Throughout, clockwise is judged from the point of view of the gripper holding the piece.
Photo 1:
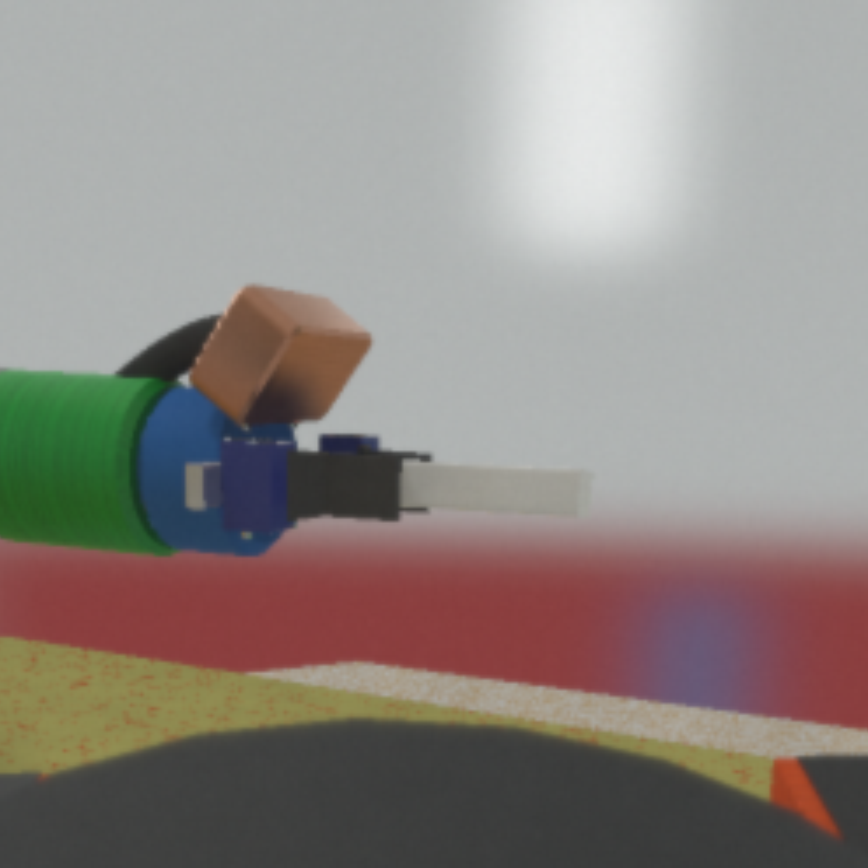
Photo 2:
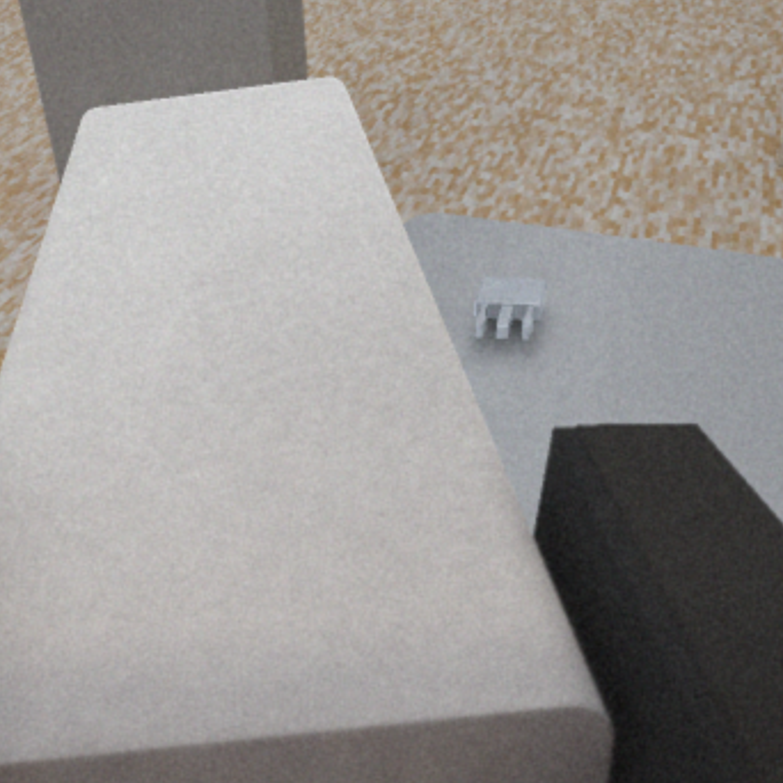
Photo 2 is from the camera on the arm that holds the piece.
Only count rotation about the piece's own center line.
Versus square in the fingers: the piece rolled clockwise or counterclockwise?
counterclockwise
